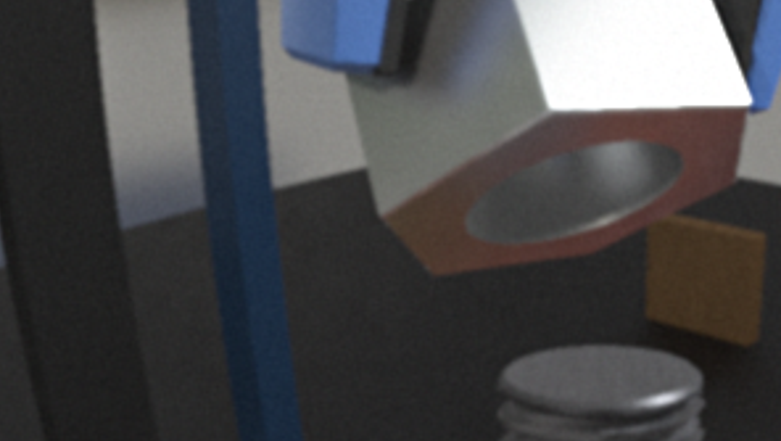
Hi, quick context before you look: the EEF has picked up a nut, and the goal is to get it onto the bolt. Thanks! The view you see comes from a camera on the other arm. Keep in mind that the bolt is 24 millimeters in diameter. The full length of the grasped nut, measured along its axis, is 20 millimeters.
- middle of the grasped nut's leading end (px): (575, 196)
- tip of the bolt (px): (600, 371)
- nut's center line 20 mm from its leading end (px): (526, 45)
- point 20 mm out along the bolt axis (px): (600, 194)
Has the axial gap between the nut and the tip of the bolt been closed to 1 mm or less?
no
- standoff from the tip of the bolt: 20 mm
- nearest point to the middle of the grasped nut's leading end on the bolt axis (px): (600, 197)
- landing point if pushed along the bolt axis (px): (577, 369)
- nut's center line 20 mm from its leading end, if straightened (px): (574, 13)
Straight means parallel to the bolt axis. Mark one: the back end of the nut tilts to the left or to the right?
left
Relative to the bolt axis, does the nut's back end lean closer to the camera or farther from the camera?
farther
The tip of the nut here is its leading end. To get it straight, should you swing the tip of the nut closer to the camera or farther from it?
farther
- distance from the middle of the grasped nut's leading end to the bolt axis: 3 mm
